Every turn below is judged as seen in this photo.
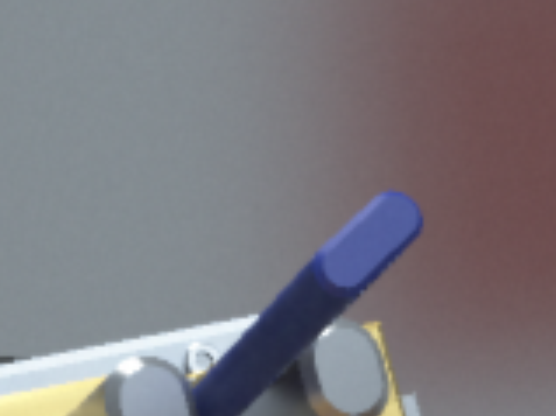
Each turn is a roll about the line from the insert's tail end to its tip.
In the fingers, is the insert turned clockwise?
No
